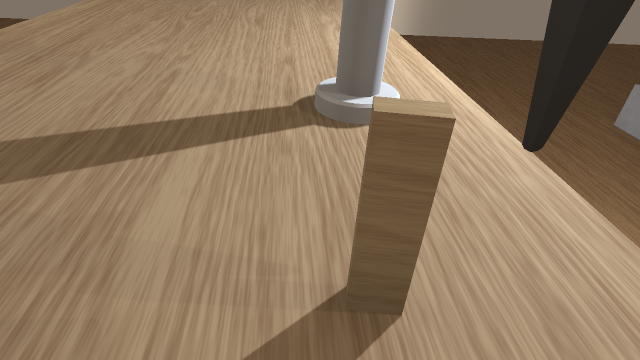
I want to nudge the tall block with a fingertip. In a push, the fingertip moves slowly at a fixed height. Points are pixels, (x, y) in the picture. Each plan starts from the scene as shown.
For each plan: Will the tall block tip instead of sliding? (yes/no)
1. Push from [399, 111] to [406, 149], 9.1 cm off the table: yes
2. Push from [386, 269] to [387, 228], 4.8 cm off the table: yes
